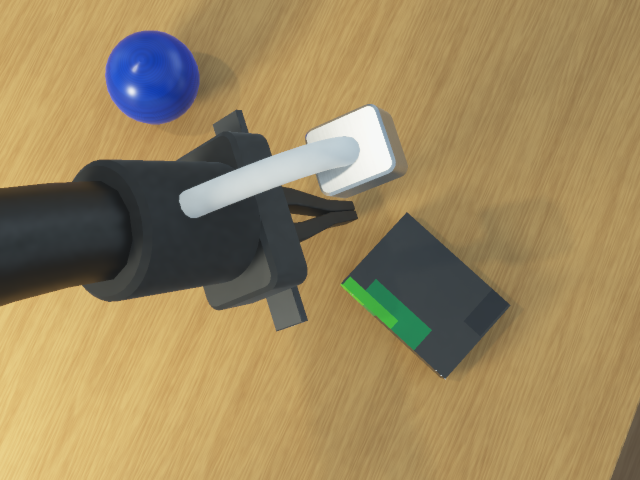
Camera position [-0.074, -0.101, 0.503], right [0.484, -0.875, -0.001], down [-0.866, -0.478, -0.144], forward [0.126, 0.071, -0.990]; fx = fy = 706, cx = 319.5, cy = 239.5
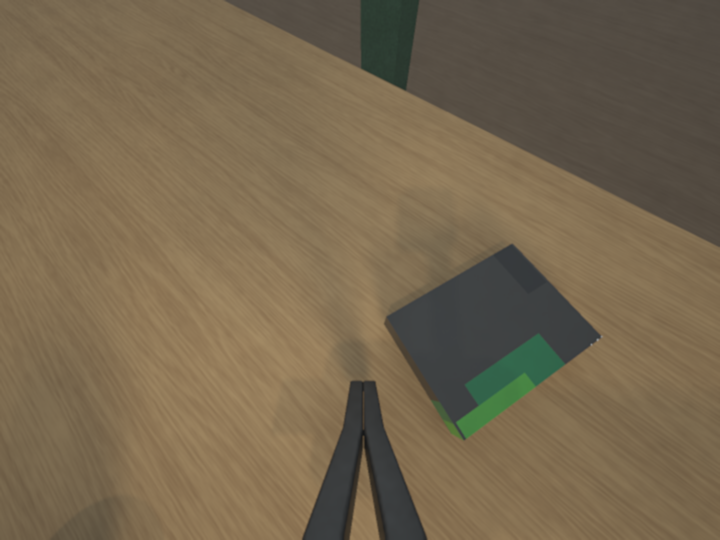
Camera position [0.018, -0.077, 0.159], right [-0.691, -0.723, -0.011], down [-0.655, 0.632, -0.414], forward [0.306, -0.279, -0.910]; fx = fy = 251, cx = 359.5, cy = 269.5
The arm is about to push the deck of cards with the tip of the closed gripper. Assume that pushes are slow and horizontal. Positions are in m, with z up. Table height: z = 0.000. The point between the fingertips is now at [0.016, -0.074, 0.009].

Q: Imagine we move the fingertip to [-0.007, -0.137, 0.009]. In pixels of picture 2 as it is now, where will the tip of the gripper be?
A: [467, 339]

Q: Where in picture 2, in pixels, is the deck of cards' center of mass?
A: [484, 329]

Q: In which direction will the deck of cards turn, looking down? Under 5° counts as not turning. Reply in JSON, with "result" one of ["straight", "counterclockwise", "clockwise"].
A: {"result": "straight"}

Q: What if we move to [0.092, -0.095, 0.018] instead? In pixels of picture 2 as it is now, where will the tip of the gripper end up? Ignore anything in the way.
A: [301, 268]

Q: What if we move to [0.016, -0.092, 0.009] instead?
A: [385, 367]

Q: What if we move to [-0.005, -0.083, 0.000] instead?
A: [400, 408]

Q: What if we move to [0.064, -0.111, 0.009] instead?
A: [352, 286]
